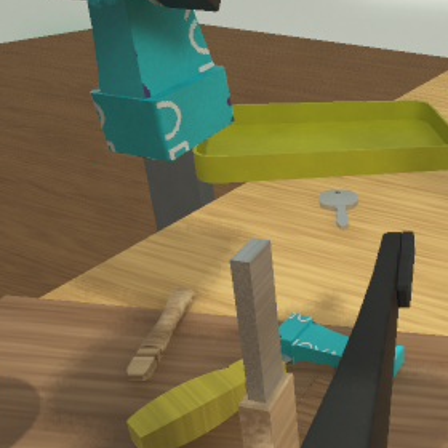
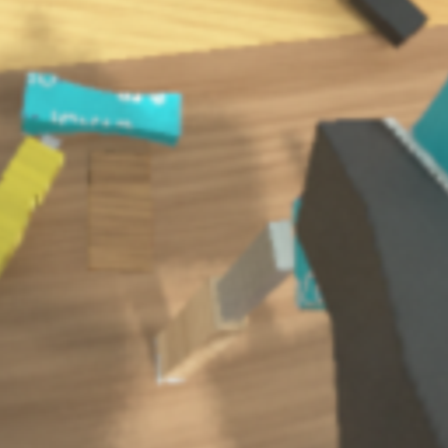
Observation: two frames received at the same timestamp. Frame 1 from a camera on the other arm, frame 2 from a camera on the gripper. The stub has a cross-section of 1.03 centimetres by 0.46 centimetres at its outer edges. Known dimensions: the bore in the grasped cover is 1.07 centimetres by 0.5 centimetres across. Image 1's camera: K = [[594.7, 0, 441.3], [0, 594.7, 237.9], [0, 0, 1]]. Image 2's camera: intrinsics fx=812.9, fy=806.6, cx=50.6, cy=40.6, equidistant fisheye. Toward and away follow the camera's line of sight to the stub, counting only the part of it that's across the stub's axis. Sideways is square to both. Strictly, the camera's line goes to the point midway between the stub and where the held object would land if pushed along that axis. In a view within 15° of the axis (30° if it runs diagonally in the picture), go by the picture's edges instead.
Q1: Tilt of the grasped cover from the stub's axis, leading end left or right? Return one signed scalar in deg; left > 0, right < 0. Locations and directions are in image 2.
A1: -1
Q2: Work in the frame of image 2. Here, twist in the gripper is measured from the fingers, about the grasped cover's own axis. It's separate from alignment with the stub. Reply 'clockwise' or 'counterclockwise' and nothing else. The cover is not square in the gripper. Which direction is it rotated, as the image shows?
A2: clockwise
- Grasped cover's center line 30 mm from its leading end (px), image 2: (415, 195)
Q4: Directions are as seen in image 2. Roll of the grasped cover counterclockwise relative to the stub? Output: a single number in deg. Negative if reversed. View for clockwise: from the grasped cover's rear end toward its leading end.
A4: -7
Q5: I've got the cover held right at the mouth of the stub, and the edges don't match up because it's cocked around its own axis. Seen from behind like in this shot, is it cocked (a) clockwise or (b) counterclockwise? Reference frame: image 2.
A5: a
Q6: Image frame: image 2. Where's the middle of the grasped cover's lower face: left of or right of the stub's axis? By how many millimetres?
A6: Left, 4 mm
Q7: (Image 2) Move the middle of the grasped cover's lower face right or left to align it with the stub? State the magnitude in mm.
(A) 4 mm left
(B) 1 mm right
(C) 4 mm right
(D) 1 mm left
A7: C
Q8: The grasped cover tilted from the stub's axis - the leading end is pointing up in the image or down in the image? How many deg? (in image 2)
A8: Up, 6°
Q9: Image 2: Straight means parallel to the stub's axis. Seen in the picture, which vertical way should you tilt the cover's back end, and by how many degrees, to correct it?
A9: Up, 6°
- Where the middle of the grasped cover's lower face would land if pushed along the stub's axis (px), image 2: (271, 307)
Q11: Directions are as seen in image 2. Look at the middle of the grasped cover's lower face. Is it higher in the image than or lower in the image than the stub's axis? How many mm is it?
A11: Lower, 13 mm
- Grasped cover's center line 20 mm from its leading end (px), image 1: (145, 20)
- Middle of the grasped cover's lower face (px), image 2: (330, 255)
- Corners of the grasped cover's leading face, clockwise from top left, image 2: (291, 199), (363, 202), (370, 311), (295, 311)
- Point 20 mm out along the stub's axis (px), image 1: (241, 164)
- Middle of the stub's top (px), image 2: (283, 244)
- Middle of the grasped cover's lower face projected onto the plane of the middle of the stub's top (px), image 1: (198, 276)
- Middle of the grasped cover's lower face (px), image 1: (175, 135)
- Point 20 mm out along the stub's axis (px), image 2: (320, 205)
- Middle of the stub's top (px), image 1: (250, 249)
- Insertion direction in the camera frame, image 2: [-0.08, 0.57, 0.82]
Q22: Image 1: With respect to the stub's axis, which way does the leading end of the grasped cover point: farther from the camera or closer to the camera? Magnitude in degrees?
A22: Farther, 4°
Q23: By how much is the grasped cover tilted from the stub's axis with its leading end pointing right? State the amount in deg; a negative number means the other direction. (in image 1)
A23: +4
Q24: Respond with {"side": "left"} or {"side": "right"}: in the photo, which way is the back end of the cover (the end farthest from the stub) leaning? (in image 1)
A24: {"side": "left"}
